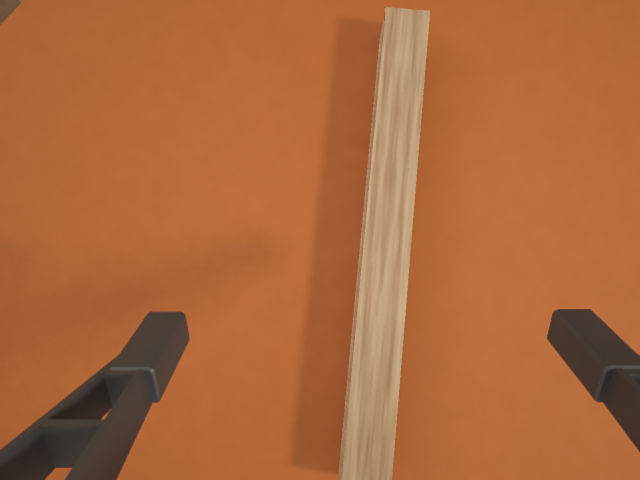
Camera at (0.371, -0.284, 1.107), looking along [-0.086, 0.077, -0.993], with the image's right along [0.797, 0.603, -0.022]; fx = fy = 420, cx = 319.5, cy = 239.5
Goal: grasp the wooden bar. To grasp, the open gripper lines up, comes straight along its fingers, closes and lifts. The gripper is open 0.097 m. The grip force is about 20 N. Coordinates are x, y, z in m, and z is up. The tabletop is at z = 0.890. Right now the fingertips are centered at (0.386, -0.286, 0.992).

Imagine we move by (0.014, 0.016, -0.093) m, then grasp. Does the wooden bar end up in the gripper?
Yes.

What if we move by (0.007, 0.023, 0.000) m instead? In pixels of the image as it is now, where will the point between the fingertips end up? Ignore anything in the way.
(437, 272)

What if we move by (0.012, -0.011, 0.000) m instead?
(380, 386)

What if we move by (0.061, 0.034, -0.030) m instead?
(565, 348)

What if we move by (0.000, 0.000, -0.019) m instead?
(361, 320)

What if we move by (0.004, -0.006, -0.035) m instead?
(357, 337)

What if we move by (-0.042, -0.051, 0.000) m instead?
(127, 382)
